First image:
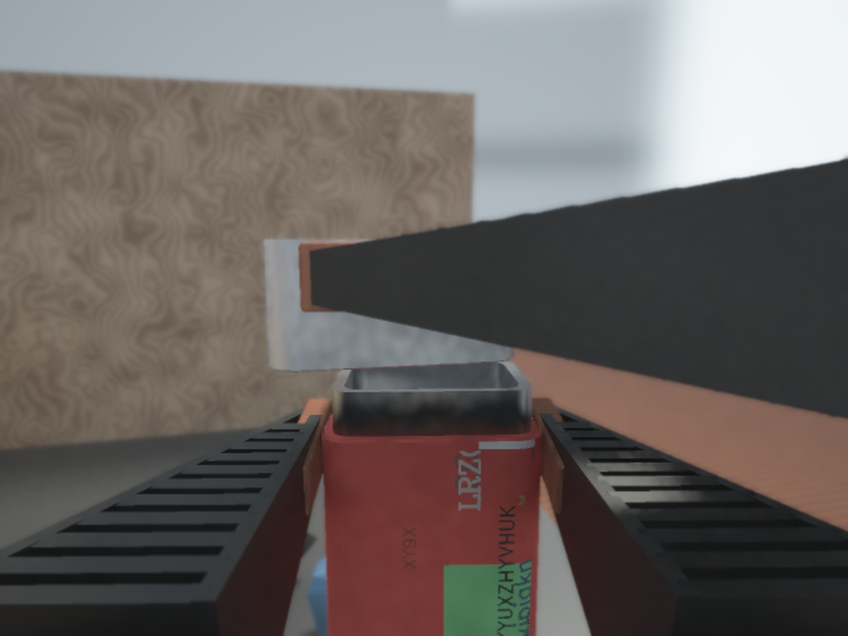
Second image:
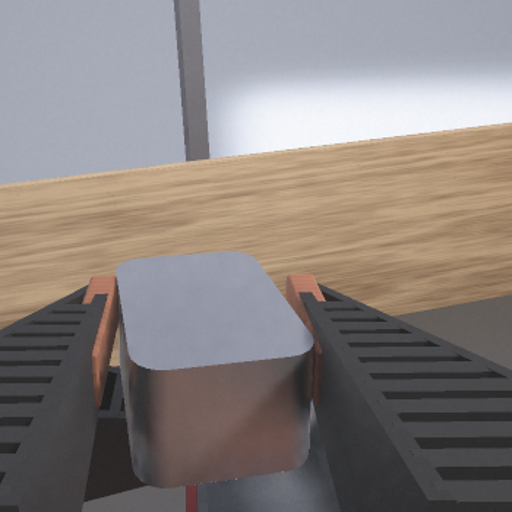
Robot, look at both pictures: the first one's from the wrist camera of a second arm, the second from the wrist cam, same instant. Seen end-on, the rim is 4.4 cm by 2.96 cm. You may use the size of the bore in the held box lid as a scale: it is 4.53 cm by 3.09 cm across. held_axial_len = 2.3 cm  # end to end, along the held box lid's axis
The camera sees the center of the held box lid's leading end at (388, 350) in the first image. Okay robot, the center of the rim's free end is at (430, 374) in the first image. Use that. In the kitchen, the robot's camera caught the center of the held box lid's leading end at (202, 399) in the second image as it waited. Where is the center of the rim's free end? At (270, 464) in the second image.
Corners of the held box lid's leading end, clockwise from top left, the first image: (277, 340), (474, 333), (524, 361), (266, 374)
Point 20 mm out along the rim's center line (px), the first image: (430, 290)
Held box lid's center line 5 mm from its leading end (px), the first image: (388, 326)
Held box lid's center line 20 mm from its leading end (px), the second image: (202, 313)
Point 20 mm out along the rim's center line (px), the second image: (272, 376)
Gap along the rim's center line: 8.7 mm
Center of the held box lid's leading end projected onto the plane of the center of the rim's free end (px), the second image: (202, 434)
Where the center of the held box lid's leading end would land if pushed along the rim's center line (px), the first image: (389, 389)

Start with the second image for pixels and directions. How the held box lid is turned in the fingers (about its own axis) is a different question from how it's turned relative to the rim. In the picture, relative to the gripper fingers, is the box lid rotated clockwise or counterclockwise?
It's rotated counterclockwise.

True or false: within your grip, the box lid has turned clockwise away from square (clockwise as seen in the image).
False

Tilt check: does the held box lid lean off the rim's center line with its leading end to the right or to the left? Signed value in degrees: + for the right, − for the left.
0

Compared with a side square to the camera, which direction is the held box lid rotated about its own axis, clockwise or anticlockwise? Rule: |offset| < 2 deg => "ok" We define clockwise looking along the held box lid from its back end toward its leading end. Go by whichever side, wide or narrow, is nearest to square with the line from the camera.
Anticlockwise

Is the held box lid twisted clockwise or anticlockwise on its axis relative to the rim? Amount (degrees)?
Anticlockwise, 10 deg

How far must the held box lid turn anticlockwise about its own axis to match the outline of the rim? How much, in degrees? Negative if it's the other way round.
-10

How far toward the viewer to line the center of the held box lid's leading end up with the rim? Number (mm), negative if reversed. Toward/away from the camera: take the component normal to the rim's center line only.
8.1

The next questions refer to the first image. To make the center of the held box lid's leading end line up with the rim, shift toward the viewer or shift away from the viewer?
Away

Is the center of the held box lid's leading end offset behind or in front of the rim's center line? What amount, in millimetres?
In front, 13.4 mm
